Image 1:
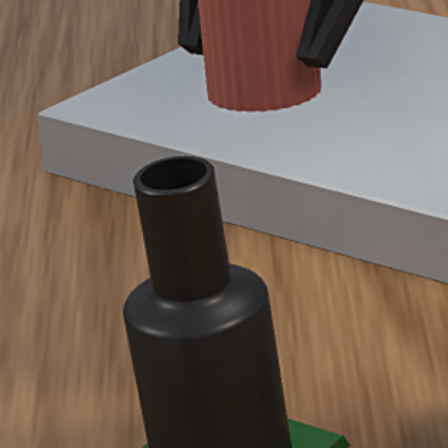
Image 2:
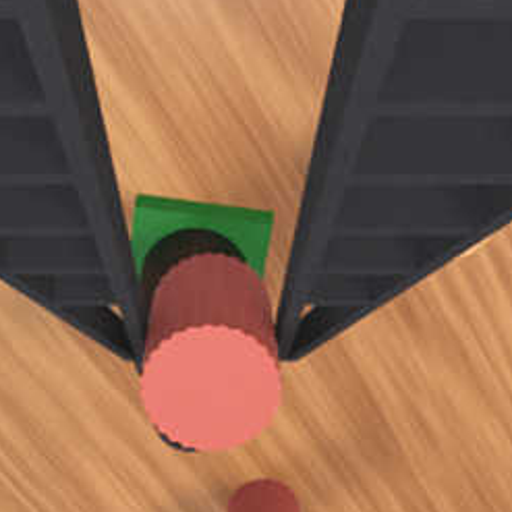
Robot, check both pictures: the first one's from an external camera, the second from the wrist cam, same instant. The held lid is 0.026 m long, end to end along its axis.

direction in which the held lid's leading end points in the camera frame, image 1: [0.09, 0.90, 0.43]

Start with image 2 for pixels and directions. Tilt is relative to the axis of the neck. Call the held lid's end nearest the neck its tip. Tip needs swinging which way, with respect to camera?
Toward the camera.
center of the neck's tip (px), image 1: [173, 174]
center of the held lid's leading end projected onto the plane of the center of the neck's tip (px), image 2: [211, 300]
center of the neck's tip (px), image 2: [191, 423]
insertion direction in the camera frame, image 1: [0.15, 0.84, 0.52]
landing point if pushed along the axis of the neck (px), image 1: [267, 109]

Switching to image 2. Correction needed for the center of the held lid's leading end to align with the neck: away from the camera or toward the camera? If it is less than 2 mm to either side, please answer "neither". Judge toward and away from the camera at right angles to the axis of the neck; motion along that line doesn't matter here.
away
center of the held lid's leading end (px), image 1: [264, 92]
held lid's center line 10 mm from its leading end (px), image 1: [259, 30]

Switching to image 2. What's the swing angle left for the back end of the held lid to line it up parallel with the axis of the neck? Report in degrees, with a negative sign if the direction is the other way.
0
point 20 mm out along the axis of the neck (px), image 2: [189, 502]
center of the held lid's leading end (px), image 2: [211, 310]
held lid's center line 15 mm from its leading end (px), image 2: [211, 353]
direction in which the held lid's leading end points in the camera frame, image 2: [0.00, -0.50, 0.86]
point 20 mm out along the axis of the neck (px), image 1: [152, 52]
